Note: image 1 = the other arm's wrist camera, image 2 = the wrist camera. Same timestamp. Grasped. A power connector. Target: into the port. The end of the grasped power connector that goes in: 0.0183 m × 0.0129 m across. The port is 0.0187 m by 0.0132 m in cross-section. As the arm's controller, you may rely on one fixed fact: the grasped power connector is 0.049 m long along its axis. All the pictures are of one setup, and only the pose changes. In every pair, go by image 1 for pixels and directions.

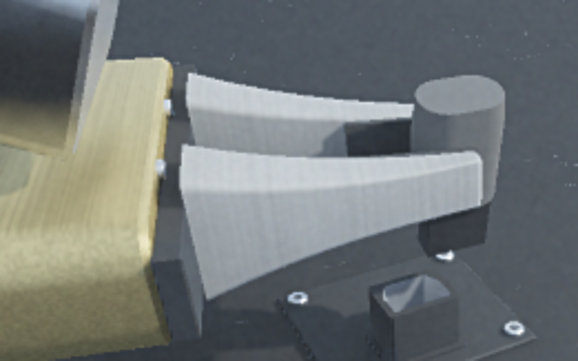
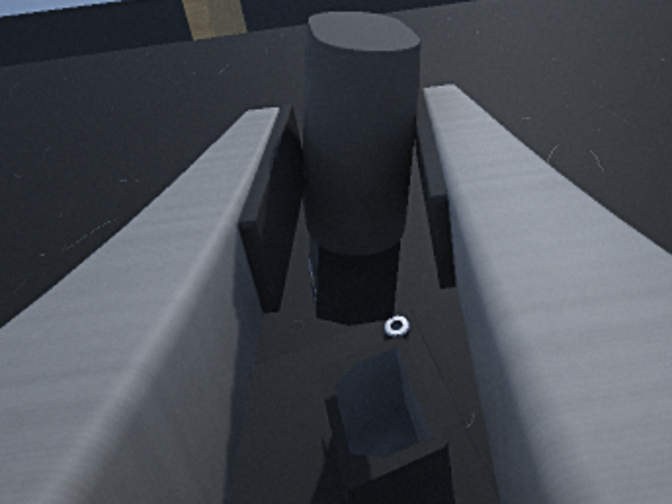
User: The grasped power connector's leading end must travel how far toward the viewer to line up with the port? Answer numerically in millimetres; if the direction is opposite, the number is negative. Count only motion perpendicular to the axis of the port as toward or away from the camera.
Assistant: 5
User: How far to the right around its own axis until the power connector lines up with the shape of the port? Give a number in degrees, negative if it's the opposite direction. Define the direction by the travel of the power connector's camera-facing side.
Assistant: 3.9
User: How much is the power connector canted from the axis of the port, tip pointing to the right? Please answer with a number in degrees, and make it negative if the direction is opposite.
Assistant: -4.1
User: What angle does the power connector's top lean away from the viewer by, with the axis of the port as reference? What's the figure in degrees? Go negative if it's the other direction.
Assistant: -10.7
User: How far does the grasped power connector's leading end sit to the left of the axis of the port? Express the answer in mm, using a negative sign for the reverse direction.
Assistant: -11

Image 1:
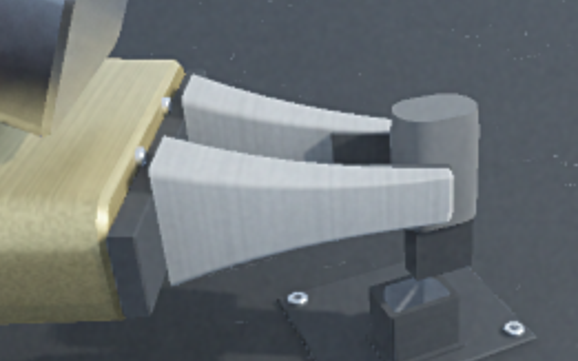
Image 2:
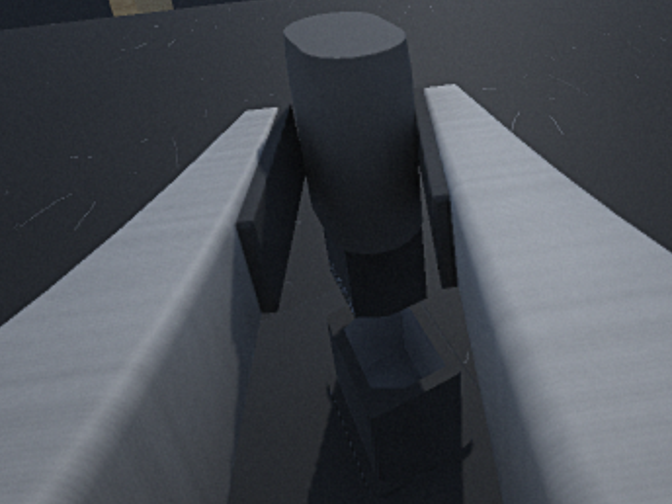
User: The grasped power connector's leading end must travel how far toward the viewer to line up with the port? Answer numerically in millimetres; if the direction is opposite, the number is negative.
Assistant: 2
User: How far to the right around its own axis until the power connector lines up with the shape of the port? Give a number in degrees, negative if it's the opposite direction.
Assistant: -0.8
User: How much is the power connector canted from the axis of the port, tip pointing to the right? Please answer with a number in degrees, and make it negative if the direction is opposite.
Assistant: -1.5
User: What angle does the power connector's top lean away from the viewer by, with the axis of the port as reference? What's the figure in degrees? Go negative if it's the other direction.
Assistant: 0.7
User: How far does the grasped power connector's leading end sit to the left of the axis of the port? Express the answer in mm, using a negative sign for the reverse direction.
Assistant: -7

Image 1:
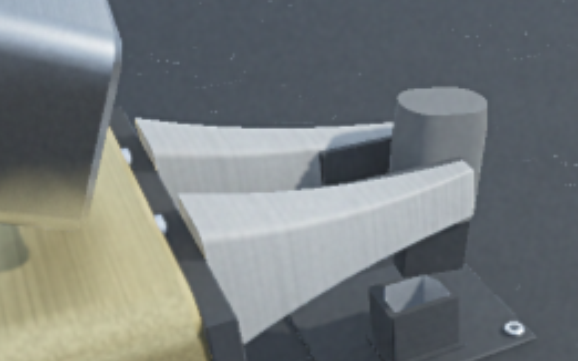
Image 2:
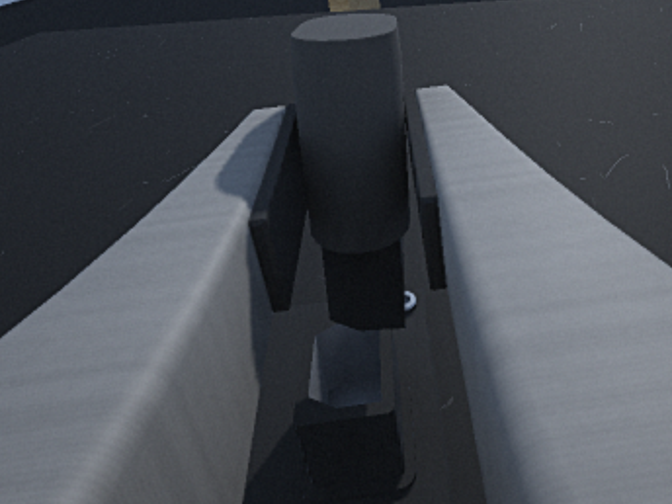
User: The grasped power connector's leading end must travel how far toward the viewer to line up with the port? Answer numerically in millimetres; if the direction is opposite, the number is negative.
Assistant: -6
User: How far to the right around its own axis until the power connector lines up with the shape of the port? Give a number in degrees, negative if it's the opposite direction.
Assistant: 2.6
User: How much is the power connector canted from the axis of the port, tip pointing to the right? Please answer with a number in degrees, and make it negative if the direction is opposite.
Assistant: -7.3
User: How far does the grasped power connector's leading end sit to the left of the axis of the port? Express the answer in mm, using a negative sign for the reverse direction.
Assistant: -3

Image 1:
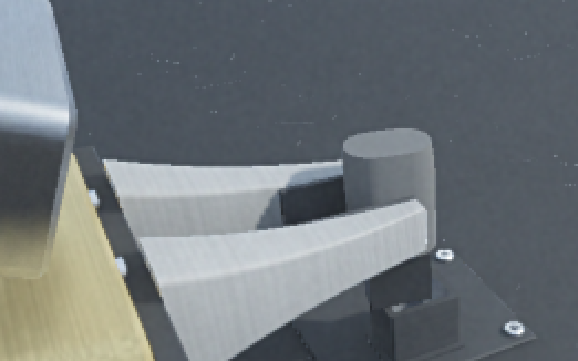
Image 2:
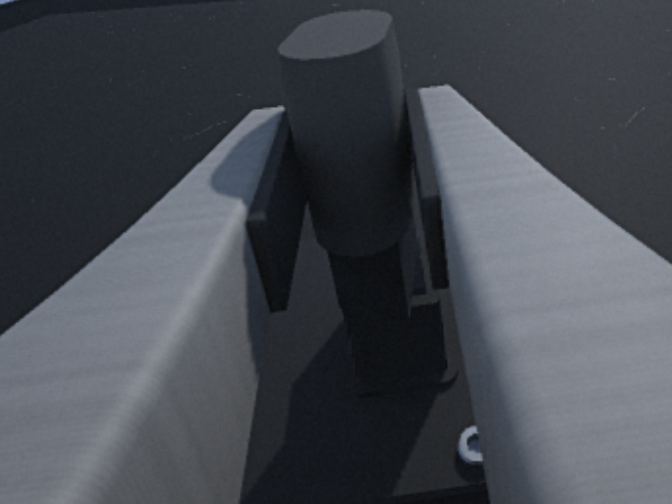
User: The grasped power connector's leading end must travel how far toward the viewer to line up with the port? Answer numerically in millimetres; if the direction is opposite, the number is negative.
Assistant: 0
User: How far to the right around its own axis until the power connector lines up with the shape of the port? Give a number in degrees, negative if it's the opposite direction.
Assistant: 9.7
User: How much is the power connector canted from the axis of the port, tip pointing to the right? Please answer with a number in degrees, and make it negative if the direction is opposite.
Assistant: 0.0
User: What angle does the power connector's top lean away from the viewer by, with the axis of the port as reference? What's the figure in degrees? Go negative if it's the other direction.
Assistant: 0.0
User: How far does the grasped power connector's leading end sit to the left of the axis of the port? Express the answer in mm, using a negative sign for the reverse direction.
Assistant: 5
